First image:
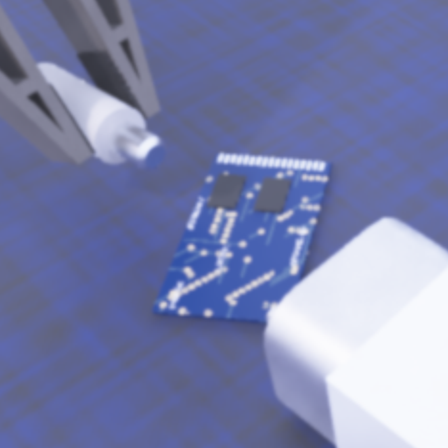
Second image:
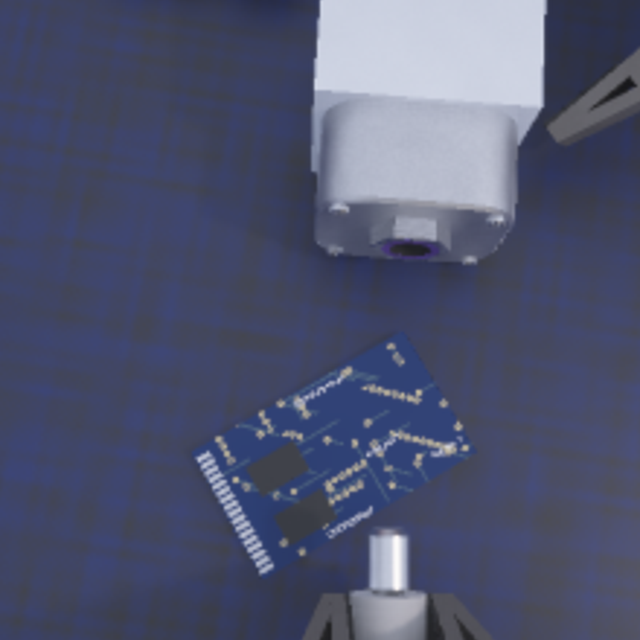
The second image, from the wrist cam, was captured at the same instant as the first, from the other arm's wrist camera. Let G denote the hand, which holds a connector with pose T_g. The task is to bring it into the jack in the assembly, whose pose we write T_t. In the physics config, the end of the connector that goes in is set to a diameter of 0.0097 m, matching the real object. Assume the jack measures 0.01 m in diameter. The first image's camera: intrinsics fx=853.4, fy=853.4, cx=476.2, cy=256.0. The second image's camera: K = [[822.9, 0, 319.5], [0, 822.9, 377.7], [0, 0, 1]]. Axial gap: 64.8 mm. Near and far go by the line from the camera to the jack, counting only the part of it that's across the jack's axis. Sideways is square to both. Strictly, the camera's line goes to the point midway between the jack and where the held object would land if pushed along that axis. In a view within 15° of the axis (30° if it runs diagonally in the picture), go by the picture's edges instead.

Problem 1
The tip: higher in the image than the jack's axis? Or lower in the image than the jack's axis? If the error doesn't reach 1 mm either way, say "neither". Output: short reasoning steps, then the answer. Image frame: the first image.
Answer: Tip at (155,156), jack at (323,289)
Gap along the axis ≈ 64.8 mm
Pushed straight in, it lands at (327,276)
Its miss has a component of 13.7 px toward the top of the picture
Scale that way ≈ 4.19 px/mm
Offset = 13.7 / 4.19 = 3.3 mm
Answer: higher
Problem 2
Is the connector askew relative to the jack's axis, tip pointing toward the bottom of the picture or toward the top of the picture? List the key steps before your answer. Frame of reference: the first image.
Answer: Tip at (155,156)
30 mm back along its center line: (82,114)
If it were straight, that would be at (87,108)
The difference has a component of 7.1 px toward the bottom of the picture
At about 3.58 px/mm, that's 7.1 / 3.58 = 2.0 mm
Its back end leans asin(2.0 / 30) = 4° that way, so its tip points toward the top of the picture
Answer: up
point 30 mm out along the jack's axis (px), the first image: (239,230)
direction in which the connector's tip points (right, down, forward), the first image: [0.82, 0.44, -0.37]
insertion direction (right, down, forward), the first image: [0.78, 0.49, -0.38]
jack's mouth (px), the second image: (410,250)
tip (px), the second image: (388,528)
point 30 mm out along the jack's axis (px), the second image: (403,375)
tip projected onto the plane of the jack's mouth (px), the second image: (403,245)
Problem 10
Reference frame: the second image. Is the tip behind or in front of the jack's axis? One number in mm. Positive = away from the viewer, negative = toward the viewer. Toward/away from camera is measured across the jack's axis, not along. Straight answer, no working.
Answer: -3.4
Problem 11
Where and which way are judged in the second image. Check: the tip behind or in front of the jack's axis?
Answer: in front
